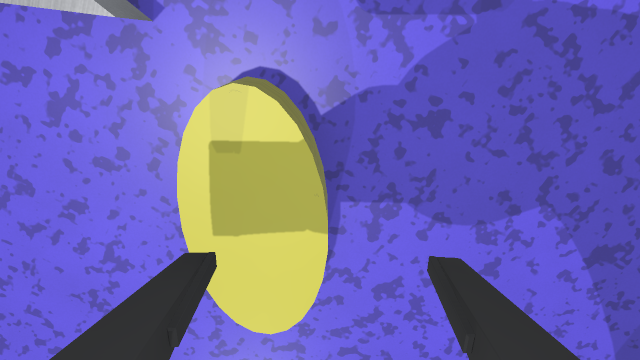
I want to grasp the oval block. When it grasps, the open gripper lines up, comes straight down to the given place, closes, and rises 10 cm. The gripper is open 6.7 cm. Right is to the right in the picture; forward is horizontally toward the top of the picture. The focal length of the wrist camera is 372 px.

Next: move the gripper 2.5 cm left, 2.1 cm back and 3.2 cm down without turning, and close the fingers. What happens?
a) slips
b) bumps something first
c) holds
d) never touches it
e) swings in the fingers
c

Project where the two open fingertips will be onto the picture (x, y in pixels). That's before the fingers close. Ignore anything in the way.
[181, 259] and [341, 262]
